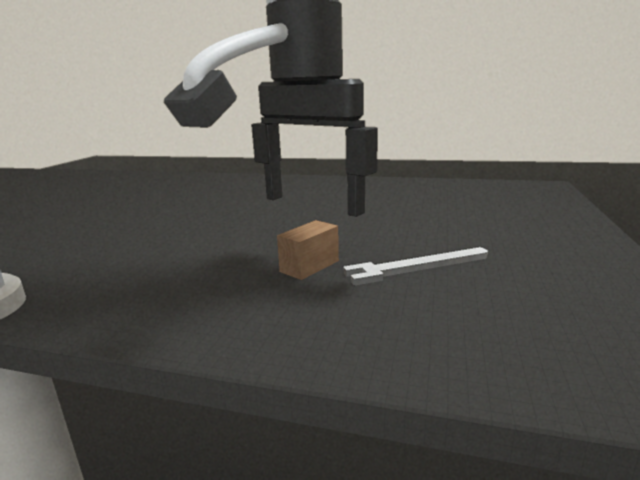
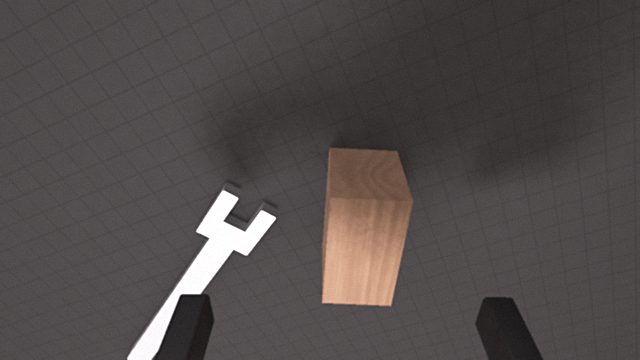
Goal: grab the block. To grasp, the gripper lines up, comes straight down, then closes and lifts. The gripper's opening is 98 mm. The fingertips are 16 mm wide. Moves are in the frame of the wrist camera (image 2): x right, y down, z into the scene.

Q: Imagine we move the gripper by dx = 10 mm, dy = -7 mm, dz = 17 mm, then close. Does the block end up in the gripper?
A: No

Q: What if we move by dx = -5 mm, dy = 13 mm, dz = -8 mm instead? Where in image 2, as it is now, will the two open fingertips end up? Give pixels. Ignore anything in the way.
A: [191, 349] and [470, 353]

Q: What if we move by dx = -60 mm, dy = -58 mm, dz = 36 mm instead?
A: [104, 155] and [316, 157]

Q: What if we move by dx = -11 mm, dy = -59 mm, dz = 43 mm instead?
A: [214, 154] and [419, 156]

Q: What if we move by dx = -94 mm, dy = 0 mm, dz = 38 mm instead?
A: [33, 280] and [243, 283]

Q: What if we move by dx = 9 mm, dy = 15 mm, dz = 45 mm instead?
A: [256, 309] and [460, 311]

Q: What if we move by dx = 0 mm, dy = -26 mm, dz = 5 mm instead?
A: [216, 233] and [472, 236]

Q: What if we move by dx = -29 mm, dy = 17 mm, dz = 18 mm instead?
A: [154, 334] and [389, 337]

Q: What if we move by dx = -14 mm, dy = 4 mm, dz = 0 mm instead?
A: [174, 317] and [439, 320]
